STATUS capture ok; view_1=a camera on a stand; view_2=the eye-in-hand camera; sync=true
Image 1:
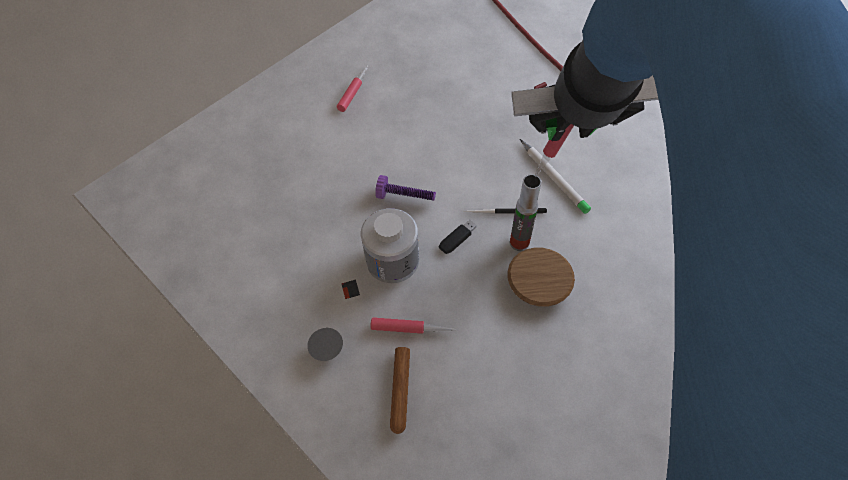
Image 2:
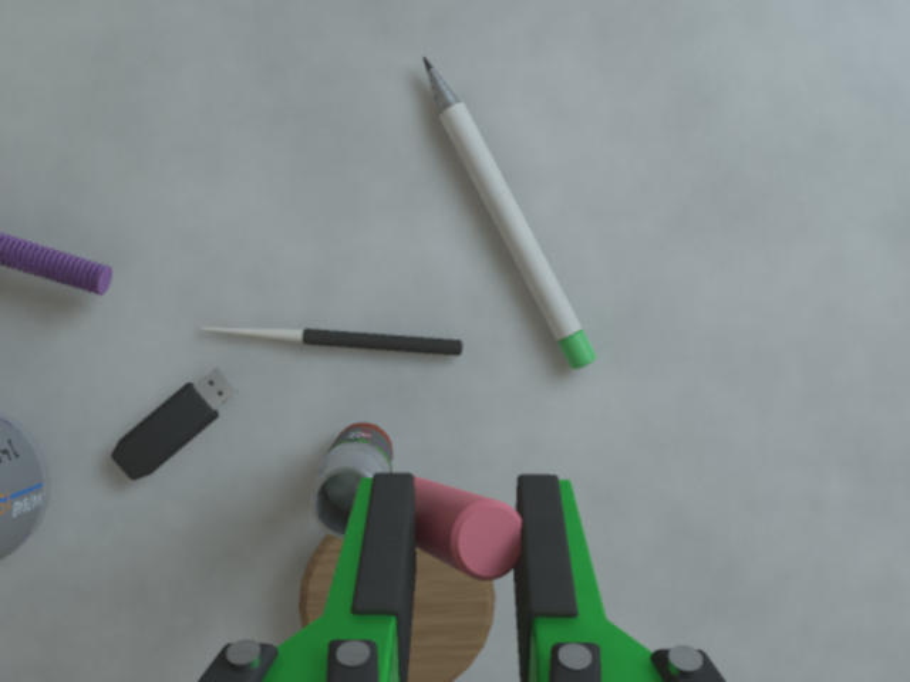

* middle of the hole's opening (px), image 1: (532, 181)
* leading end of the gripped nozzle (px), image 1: (535, 176)
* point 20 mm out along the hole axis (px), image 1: (534, 169)
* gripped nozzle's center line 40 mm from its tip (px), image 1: (551, 149)
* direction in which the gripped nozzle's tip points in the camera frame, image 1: [-0.25, 0.57, 0.78]
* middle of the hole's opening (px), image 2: (346, 503)
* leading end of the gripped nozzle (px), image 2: (360, 486)
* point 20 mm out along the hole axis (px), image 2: (342, 517)
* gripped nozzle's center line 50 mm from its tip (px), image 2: (416, 510)
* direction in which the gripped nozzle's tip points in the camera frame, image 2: [-0.34, 0.05, 0.94]
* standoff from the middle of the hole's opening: 2.1 mm
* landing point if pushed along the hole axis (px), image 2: (360, 485)
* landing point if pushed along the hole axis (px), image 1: (534, 177)
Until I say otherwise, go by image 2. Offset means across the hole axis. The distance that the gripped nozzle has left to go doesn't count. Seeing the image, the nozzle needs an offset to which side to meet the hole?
The left
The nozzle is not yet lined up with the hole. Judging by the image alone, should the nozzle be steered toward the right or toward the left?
Toward the left
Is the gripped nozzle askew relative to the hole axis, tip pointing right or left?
left
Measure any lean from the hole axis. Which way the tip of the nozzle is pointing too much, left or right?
It points too much to the left.
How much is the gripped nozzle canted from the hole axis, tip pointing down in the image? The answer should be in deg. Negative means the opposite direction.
3
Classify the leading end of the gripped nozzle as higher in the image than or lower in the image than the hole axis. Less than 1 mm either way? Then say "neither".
higher
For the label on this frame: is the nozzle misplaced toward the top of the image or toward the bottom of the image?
Top
